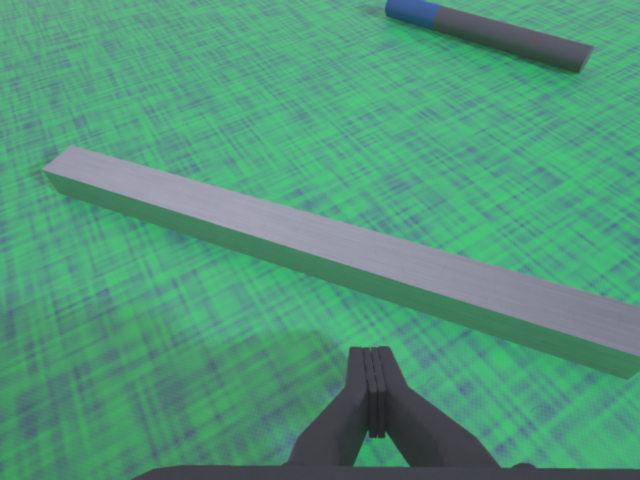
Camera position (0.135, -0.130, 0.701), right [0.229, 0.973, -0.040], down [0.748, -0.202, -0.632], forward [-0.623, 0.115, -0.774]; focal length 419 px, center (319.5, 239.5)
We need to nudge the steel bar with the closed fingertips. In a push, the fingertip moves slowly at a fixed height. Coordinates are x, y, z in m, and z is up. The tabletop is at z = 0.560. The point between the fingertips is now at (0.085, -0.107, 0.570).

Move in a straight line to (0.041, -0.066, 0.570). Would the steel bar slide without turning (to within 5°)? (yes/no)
no
